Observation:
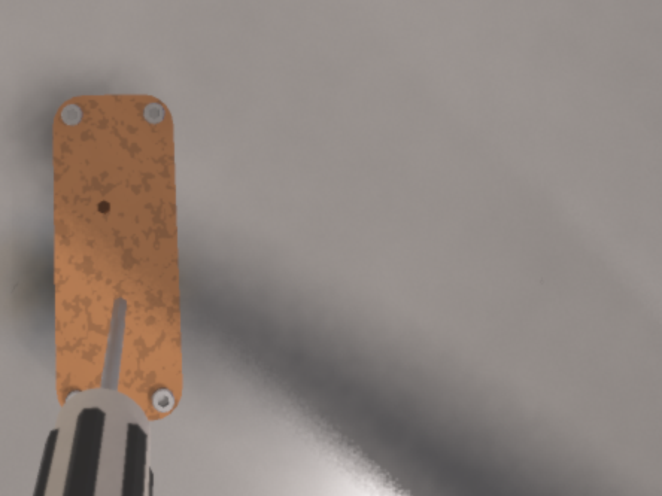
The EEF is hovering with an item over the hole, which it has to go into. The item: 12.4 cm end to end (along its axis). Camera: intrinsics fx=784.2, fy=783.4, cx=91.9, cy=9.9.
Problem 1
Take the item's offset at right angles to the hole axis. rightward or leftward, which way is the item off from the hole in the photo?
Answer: rightward
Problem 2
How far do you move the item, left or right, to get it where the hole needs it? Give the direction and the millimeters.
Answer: 3.5 mm left
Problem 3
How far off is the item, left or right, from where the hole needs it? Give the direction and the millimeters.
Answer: 3.5 mm right
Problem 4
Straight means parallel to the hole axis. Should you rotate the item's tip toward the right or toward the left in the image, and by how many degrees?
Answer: Toward the left, 6.8°
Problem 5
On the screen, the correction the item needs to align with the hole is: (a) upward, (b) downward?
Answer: (a) upward
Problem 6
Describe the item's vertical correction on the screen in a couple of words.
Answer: Move it up
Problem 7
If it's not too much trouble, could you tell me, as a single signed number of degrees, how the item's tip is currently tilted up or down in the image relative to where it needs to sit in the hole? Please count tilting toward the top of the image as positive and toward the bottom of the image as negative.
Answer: +17.0°
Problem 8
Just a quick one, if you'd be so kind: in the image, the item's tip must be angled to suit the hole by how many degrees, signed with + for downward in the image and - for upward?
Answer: +17.0°
